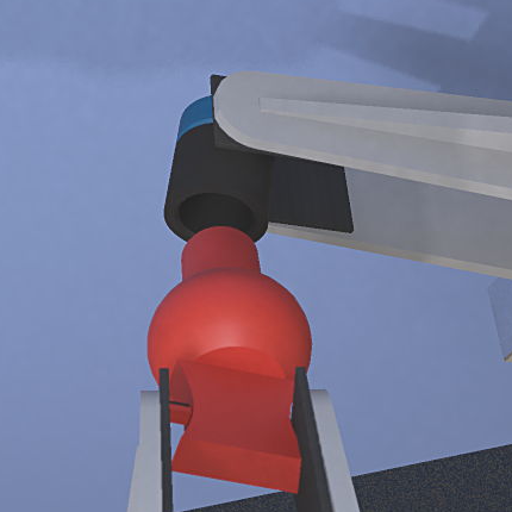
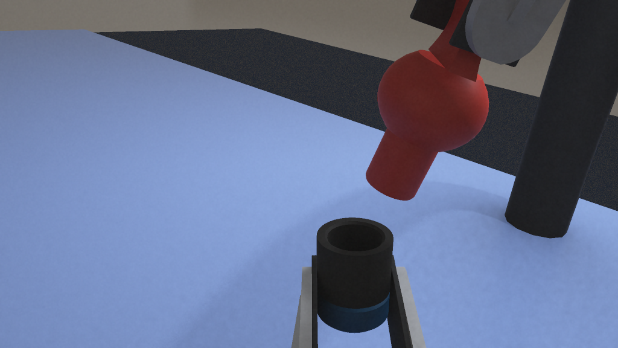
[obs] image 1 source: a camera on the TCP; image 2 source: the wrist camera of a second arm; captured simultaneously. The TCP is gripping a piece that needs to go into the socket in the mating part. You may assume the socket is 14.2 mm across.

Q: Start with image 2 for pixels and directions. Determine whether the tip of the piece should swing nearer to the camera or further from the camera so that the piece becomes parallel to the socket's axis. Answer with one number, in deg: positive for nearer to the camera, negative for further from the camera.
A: 1
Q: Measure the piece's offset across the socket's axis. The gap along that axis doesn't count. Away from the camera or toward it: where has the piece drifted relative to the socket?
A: Away from it
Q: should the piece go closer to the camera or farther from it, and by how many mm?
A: closer to the camera, 1 mm
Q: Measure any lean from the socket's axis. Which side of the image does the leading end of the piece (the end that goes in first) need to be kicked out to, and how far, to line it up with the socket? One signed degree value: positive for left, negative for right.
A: -21°
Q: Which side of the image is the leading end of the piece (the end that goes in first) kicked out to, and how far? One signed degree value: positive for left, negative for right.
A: 21°
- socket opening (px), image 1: (215, 219)
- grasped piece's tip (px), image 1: (219, 256)
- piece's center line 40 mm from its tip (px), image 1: (237, 424)
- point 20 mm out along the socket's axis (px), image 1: (202, 309)
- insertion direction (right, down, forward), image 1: [0.15, -0.78, 0.60]
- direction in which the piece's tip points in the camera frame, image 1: [0.00, -0.55, 0.83]
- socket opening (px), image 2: (354, 235)
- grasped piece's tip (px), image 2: (389, 185)
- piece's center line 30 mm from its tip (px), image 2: (445, 74)
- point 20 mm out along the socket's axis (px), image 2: (357, 162)
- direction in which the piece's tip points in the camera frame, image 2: [-0.35, 0.84, 0.42]
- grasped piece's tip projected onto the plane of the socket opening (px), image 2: (386, 234)
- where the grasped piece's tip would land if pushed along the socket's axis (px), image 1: (228, 194)
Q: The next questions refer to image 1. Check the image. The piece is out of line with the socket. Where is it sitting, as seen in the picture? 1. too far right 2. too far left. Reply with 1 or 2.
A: 1
